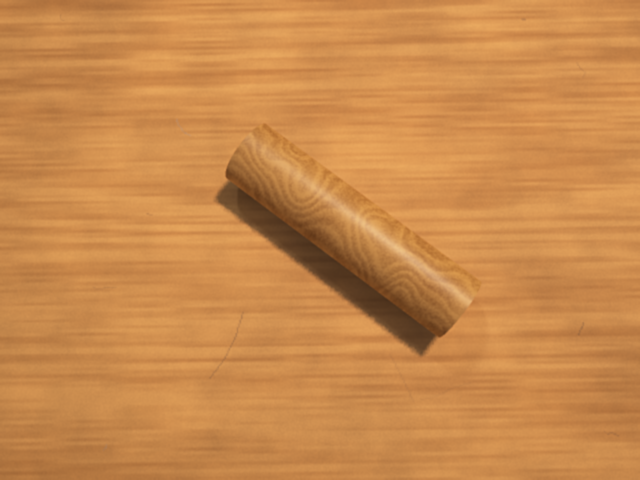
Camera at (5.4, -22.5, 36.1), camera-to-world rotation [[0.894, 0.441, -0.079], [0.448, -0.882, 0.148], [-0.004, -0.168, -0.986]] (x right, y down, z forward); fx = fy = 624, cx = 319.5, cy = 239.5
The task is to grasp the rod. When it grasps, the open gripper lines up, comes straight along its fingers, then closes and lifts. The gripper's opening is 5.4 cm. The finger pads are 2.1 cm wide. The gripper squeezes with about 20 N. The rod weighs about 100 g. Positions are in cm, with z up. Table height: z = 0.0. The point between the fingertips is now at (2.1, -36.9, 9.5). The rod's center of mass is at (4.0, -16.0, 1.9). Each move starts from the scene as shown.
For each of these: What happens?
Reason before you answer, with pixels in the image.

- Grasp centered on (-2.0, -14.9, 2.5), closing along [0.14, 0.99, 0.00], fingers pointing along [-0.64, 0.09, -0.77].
Open fingertips: (236, 201) and (292, 124)
Their height above the table: 2.5 cm
Way in: clear.
The fingers overlap it by 2.5 cm from their tips.
Width at the pads: 3.7 cm
Once gripped, the pads press on it head-on.
Weight: about 100 g
Center of mass: (350, 228)
The pads can hold that.
Answer: It's held firmly, and lifts cleanly.

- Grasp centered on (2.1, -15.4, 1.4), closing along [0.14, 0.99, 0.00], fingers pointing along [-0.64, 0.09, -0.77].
Open fingertips: (298, 244) and (352, 168)
Their height above the table: 1.4 cm
Way in: clear.
The fingers overlap it by 4.1 cm from their tips.
Width at the pads: 3.8 cm
Once gripped, the pads press on it head-on.
Weight: about 100 g
Center of mass: (350, 228)
The pads can hold that.
Answer: It's held firmly, and lifts cleanly.

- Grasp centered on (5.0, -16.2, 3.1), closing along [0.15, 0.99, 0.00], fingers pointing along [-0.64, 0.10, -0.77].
Open fingertips: (339, 276) and (395, 195)
Their height above the table: 3.1 cm
Way in: clear.
The fingers overlap it by 1.9 cm from their tips.
Width at the pads: 3.6 cm
Once gripped, the pads press on it about 15° from head-on.
Weight: about 100 g
Center of mass: (350, 228)
The pads can hold that.
Answer: It's held firmly, and lifts cleanly.
